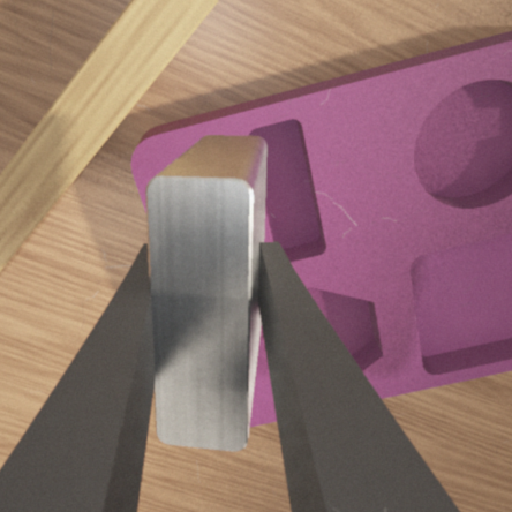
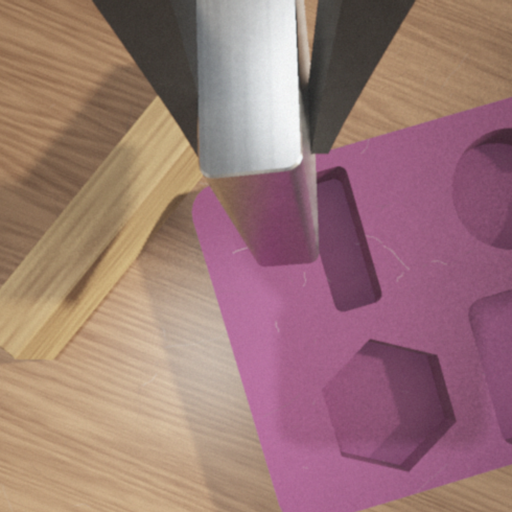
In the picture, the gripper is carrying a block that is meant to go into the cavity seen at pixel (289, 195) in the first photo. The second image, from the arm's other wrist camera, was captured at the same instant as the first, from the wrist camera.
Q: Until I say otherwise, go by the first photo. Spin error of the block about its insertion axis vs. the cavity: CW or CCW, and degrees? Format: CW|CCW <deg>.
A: CW 14

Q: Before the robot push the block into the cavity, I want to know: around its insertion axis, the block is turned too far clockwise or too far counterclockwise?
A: Too far clockwise

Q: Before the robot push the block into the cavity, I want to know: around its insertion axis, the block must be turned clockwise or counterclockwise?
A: Counterclockwise

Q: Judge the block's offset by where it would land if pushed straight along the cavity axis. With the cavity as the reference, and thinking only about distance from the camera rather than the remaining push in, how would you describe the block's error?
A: Closer to the camera than the target

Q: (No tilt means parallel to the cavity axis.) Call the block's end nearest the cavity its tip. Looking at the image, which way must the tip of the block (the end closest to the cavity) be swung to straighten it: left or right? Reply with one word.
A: left

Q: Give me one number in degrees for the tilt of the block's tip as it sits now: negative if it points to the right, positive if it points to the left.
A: -7°

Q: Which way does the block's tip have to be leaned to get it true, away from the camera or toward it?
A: Toward

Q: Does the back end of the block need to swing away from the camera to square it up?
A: Yes

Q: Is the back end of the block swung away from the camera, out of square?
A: No

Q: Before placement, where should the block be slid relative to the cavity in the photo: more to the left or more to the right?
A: It should be slid more to the right.

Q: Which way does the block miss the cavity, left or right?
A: left

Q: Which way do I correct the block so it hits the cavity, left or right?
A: right
